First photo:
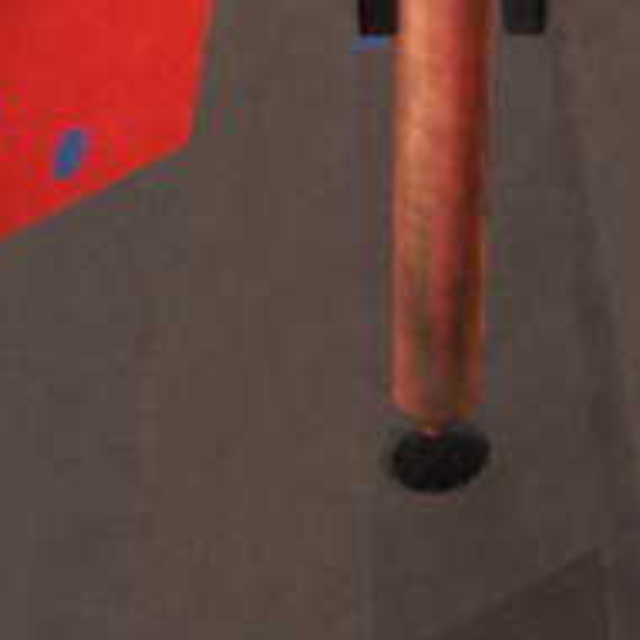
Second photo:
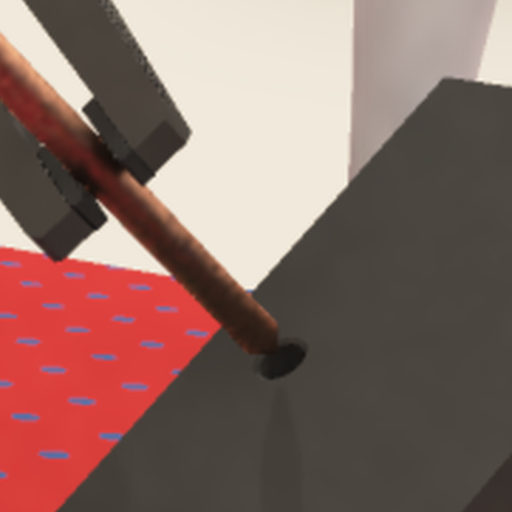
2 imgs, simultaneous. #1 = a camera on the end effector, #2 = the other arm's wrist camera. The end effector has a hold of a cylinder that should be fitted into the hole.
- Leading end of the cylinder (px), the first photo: [436, 428]
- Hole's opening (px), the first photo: [438, 449]
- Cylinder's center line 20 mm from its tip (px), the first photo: [440, 163]
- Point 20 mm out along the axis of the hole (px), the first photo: [358, 196]
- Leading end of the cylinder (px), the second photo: [274, 350]
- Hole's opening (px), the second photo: [280, 358]
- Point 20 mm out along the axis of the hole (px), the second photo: [220, 238]
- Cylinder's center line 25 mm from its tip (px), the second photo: [157, 229]
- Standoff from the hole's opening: 2 mm
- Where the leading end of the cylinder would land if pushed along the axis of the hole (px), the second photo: [278, 359]
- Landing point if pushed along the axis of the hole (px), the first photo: [442, 447]
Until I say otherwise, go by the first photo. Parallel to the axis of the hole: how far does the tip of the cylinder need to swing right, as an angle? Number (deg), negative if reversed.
+13
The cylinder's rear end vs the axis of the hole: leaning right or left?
Right
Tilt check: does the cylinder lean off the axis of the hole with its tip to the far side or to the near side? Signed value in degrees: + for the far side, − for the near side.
+2
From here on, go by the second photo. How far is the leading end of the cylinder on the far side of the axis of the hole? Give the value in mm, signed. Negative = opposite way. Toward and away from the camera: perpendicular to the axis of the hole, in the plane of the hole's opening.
0
